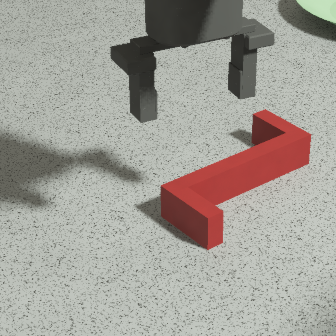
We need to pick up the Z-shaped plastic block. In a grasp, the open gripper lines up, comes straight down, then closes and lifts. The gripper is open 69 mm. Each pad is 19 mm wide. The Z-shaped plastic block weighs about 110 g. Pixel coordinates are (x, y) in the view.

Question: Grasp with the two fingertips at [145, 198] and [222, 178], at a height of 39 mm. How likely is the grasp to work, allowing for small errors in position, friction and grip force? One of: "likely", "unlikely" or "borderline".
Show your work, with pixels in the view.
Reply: Way in: clear.
Between the pads: nothing. They close 8 mm short of it.
Answer: unlikely
